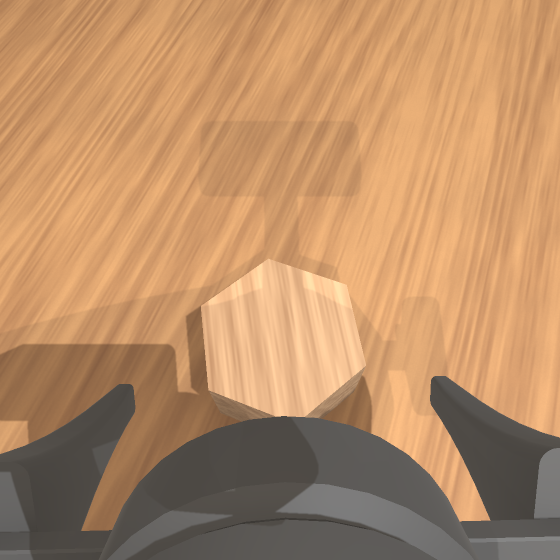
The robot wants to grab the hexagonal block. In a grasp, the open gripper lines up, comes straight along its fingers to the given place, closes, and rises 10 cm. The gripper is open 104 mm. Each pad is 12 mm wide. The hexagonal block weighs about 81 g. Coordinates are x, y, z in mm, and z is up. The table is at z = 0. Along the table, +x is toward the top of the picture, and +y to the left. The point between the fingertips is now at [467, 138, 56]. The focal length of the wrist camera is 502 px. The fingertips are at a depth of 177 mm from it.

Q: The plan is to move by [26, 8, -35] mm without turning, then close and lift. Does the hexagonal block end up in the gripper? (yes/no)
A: yes

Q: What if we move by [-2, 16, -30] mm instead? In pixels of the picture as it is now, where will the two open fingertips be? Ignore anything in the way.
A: [113, 420] and [371, 413]

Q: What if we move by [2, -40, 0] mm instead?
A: [247, 391] and [542, 383]

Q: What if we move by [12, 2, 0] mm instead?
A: [132, 364] and [418, 356]

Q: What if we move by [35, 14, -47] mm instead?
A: [141, 347] and [363, 341]

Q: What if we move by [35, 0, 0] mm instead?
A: [146, 306] and [417, 299]

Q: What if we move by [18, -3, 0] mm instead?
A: [148, 350] and [431, 342]

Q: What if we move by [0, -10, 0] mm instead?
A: [163, 397] and [459, 390]
